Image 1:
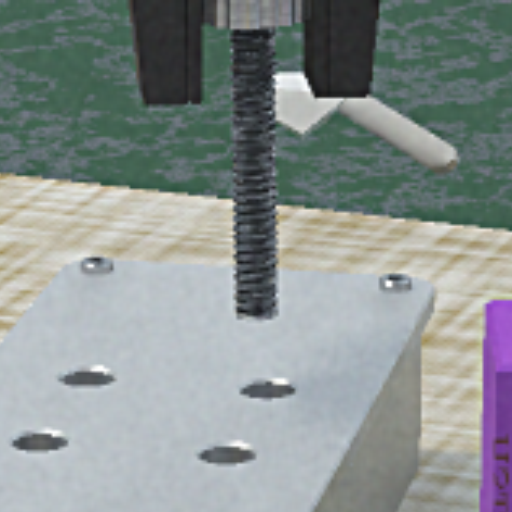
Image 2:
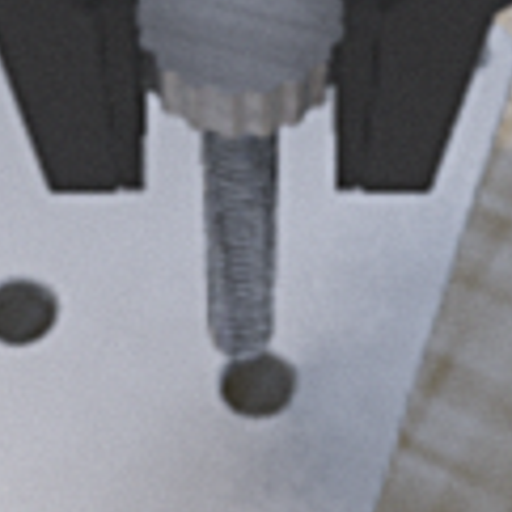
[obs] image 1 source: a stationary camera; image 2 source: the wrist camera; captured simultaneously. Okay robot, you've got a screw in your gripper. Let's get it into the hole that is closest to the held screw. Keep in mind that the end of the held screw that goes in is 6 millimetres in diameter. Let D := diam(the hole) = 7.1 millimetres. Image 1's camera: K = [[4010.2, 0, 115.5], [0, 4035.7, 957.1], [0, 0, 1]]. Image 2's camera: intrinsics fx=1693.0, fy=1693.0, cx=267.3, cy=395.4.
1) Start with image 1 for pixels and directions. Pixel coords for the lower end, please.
(256, 315)

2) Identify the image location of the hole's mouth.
(267, 388)

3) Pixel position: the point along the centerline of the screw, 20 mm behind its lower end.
(254, 159)

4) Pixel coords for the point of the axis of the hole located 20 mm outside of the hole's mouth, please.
(267, 237)

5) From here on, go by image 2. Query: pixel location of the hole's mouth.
(257, 381)

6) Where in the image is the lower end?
(241, 333)

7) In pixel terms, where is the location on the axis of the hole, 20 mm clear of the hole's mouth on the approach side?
(258, 276)

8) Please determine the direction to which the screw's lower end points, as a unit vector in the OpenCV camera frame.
[-0.01, 0.48, 0.88]

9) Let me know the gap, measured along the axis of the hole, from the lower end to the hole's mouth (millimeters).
9.9 mm

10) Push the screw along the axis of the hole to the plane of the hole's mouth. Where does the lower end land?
(241, 382)

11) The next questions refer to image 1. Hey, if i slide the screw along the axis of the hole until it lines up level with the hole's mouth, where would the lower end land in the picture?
(256, 388)

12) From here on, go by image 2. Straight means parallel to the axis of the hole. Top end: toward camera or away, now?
away

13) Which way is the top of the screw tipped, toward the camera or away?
away

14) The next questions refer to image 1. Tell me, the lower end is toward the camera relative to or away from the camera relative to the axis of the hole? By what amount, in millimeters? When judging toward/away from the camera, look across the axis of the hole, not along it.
toward, 0.2 mm
